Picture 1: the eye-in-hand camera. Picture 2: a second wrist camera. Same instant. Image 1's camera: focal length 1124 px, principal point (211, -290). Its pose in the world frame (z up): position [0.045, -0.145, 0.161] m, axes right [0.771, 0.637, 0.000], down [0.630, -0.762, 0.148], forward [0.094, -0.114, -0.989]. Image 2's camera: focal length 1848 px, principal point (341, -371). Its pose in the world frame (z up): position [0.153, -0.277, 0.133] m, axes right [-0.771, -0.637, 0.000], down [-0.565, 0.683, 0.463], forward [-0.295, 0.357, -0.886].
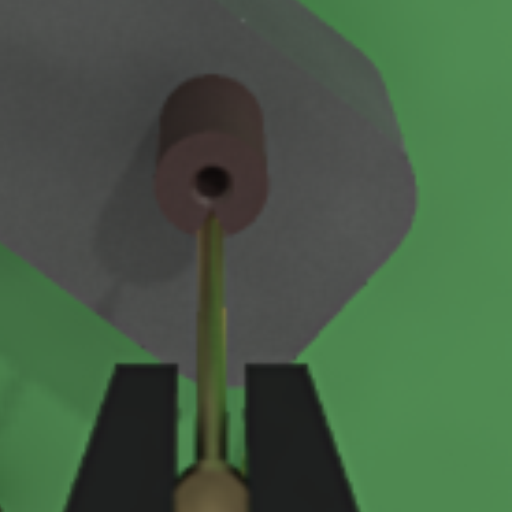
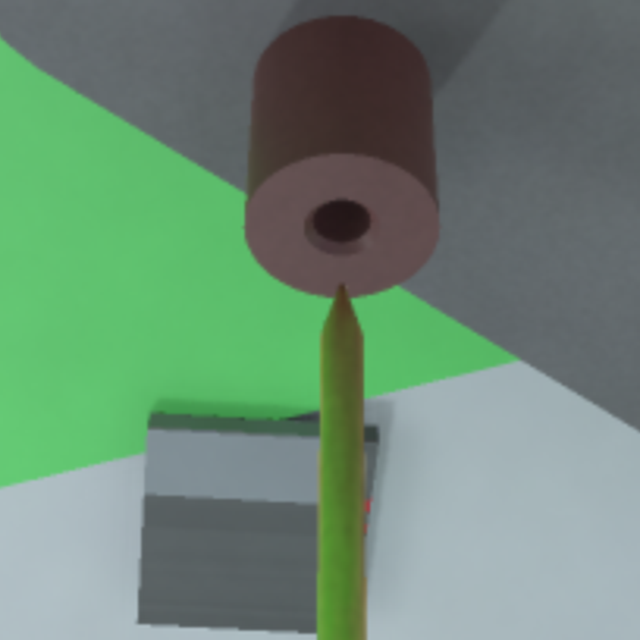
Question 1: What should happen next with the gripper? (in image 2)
It's lined up and straight, so guide it straight in.
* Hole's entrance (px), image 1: (211, 185)
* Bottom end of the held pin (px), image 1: (211, 211)
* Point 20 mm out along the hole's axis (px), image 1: (211, 298)
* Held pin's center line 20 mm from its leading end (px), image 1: (211, 334)
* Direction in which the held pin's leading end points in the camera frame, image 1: [0.00, -0.15, 0.99]
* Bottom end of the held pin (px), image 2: (341, 285)
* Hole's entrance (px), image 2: (341, 227)
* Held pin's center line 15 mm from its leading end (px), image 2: (341, 482)
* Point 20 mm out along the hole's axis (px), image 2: (341, 480)
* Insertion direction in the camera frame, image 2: [0.00, -0.46, 0.89]
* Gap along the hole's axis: 5.1 mm
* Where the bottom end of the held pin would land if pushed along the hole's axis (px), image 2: (341, 227)
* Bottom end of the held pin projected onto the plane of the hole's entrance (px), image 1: (211, 185)
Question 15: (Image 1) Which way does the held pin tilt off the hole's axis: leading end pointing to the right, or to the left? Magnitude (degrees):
0°
